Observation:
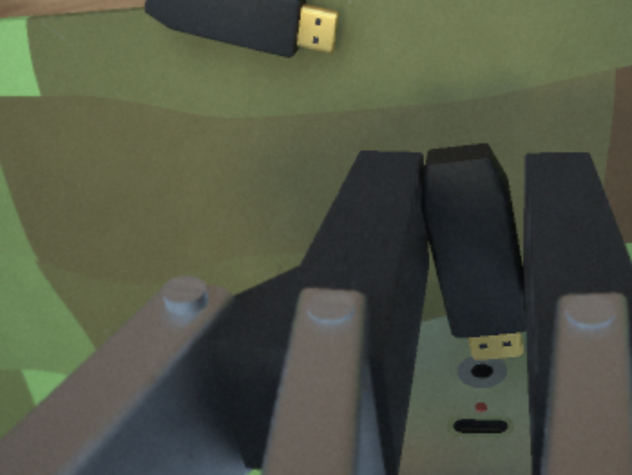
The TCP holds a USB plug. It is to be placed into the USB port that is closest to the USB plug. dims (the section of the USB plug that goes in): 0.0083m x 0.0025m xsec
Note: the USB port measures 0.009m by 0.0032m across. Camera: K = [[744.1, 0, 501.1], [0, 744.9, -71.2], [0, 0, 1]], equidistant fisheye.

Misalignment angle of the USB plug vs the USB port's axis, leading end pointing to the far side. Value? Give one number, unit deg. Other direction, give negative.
0
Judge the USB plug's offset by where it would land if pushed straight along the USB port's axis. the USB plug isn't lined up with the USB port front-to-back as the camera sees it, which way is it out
back, away from the camera
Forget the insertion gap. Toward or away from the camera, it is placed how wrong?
Too far away from the camera
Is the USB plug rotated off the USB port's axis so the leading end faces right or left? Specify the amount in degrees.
right, 8°
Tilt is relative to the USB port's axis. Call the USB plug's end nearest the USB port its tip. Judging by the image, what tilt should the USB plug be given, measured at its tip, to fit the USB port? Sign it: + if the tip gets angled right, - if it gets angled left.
-8°
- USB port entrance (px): (480,426)
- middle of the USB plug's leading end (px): (498,354)
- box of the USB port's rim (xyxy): [453, 419, 507, 433]
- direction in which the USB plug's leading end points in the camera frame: [0.14, 0.97, 0.20]
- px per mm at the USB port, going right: 6.1
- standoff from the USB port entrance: 14 mm
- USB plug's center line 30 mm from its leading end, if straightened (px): (497,199)
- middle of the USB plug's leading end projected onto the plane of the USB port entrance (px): (498,411)
